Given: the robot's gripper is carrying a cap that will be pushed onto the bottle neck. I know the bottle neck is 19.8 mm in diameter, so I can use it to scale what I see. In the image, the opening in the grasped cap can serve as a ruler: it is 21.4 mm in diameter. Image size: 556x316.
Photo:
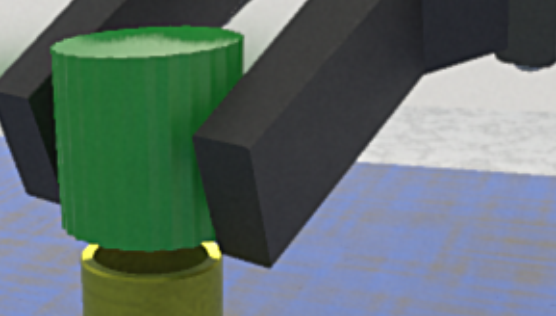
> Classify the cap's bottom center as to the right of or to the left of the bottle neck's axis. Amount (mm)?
0 mm

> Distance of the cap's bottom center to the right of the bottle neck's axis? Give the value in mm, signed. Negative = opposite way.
0

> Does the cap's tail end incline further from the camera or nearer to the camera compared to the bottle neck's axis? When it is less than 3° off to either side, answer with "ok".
ok

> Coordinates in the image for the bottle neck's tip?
(150, 253)

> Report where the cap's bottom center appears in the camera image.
(151, 219)

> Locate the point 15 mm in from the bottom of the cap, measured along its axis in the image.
(148, 114)

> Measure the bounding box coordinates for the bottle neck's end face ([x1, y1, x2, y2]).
[79, 230, 222, 279]

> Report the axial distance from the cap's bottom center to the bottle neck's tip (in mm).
5

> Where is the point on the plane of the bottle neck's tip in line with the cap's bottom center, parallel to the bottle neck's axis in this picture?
(152, 252)

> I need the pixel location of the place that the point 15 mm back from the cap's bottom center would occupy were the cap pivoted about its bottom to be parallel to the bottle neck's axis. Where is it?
(148, 114)

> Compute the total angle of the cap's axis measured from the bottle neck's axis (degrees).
0.2

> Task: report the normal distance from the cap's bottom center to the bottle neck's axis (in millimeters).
0
